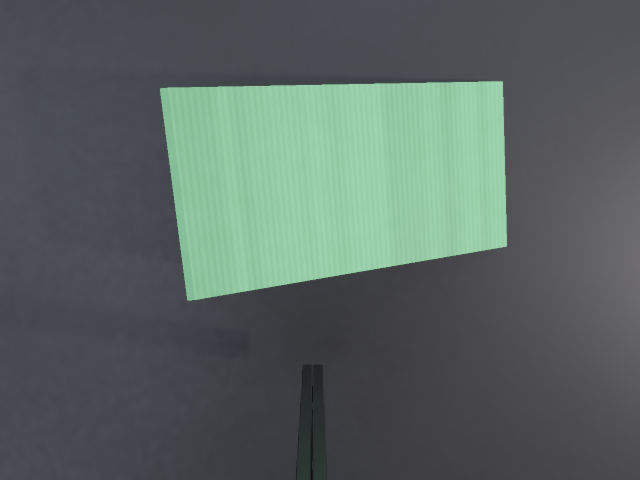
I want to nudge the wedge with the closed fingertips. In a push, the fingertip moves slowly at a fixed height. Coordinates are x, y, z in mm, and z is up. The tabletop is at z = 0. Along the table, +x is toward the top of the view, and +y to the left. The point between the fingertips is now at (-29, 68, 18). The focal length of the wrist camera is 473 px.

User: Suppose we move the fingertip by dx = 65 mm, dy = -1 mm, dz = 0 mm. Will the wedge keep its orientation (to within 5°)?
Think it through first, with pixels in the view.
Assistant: The push goes from (312, 378) to (315, 173).
In the view, it goes mostly up.
The center of mass is at (312, 183).
The push's line passes through the center of mass.
Pushing up, through the center of mass, slides it with almost no turn.
Answer: Yes

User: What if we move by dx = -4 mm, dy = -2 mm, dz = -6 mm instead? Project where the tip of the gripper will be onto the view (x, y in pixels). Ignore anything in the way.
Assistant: (319, 382)

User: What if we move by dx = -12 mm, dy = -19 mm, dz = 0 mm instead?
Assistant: (371, 412)
